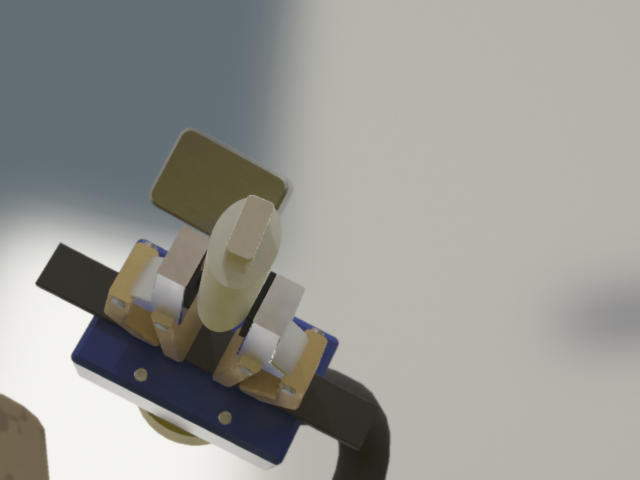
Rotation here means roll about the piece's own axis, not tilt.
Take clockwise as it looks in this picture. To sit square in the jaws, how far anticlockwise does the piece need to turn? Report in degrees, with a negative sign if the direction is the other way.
-5
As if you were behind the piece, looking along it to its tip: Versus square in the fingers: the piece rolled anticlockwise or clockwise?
Clockwise
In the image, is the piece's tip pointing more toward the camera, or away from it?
Toward
